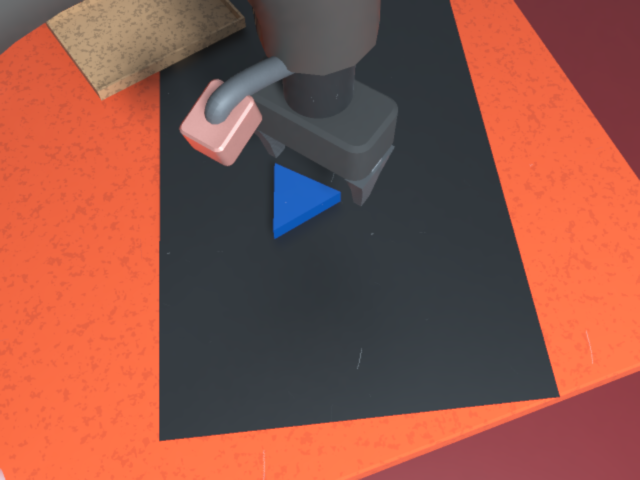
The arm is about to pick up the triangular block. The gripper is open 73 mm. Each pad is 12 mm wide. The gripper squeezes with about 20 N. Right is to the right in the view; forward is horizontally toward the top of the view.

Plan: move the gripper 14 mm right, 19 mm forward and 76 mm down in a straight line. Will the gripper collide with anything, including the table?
Yes
